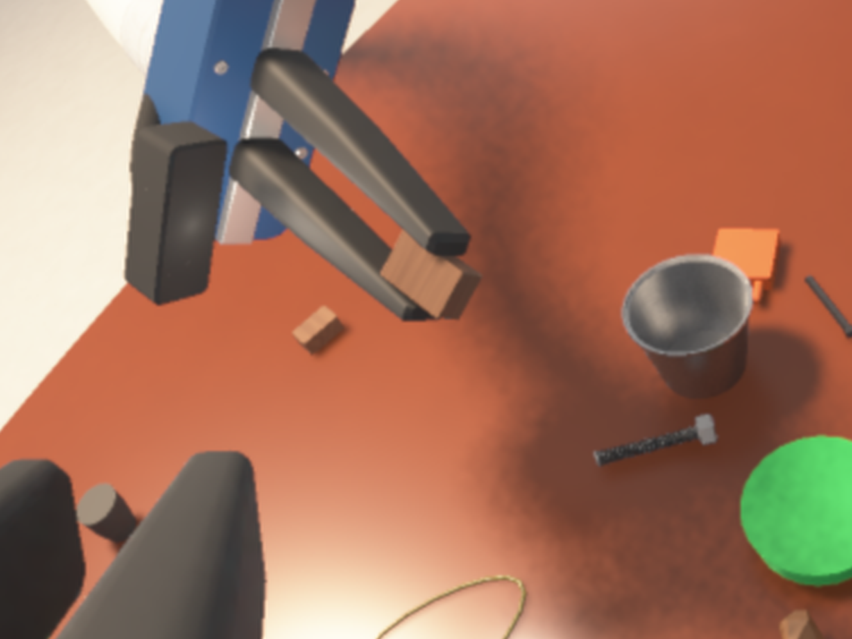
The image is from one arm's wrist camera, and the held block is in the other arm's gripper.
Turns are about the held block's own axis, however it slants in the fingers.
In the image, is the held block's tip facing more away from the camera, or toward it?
Toward
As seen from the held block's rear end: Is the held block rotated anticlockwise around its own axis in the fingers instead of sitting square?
Yes
